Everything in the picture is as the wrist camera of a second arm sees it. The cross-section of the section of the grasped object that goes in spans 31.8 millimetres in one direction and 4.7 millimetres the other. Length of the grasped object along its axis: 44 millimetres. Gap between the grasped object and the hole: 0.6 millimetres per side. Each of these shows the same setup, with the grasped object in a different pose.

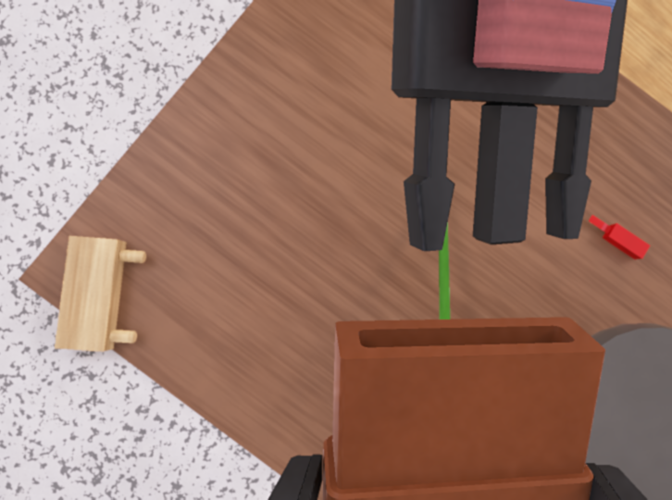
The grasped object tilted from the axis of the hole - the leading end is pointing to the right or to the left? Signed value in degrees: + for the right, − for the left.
1.5
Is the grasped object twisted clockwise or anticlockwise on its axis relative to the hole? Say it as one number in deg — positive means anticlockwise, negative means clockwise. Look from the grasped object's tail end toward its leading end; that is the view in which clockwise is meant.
17.2
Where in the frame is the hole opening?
(467, 335)

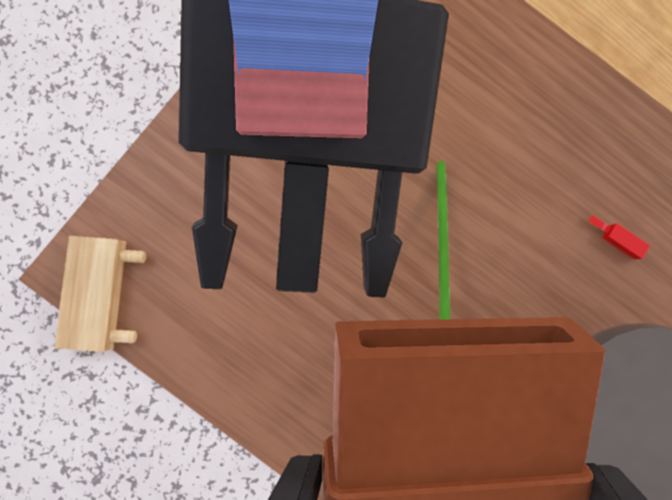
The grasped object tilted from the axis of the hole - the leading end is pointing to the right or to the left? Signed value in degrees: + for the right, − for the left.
-4.3
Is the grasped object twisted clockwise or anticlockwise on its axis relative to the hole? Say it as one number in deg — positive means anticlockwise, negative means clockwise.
1.6
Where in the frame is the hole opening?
(467, 335)

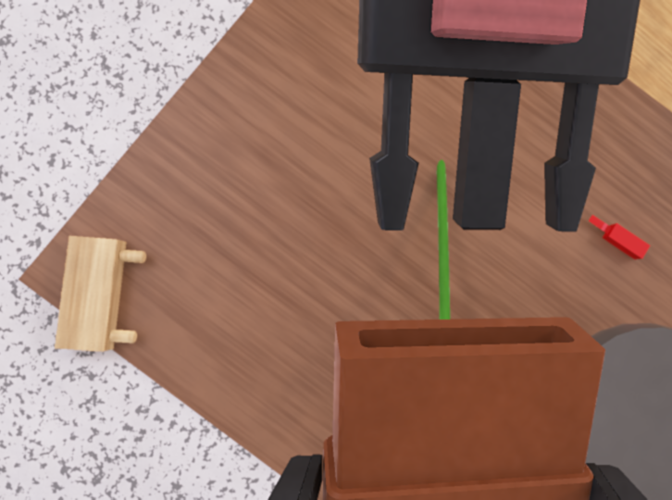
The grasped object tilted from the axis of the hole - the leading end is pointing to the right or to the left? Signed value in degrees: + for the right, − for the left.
0.0
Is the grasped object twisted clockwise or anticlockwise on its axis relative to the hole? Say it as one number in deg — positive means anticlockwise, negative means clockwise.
0.0
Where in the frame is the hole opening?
(467, 335)

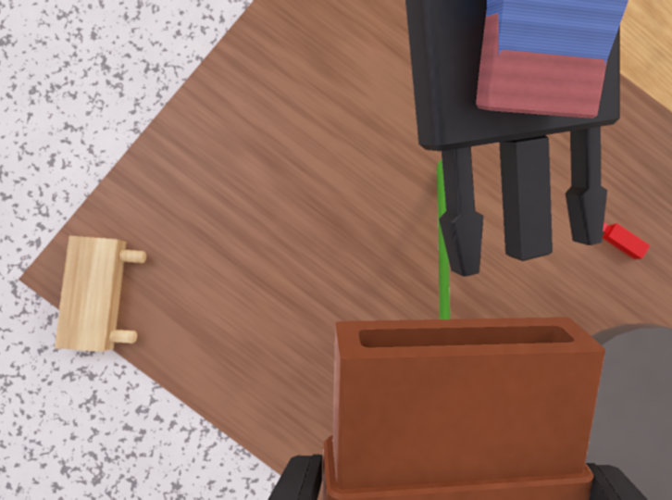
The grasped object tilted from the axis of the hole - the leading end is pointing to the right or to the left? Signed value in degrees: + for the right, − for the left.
9.1
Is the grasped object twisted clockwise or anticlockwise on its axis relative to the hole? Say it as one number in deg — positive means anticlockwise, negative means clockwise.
14.4
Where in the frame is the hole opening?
(467, 335)

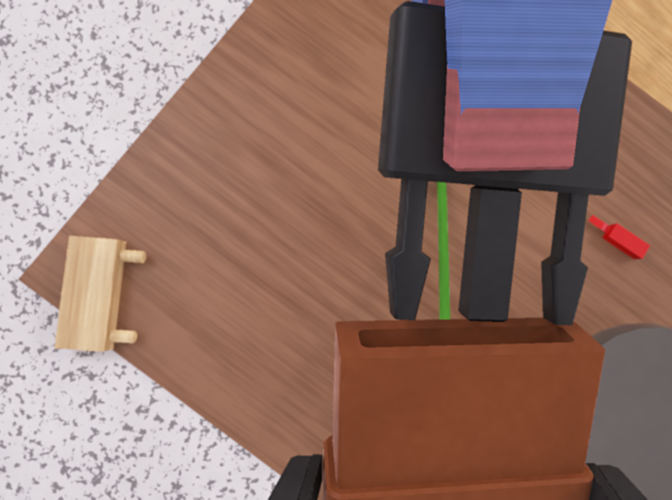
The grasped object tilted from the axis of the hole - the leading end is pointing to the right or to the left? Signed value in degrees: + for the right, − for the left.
-0.1
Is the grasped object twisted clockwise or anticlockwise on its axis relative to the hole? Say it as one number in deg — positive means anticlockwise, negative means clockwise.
1.7
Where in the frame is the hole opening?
(467, 335)

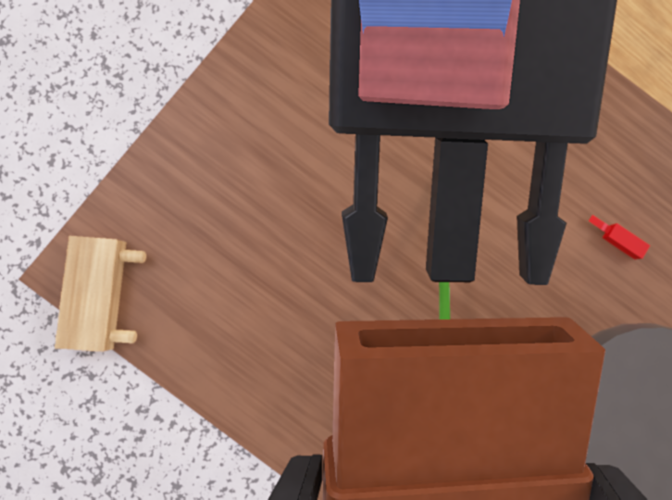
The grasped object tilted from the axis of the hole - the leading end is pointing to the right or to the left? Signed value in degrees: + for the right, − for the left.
0.0
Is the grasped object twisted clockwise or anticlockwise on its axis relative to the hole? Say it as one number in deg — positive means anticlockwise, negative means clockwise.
-3.7
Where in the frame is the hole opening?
(467, 335)
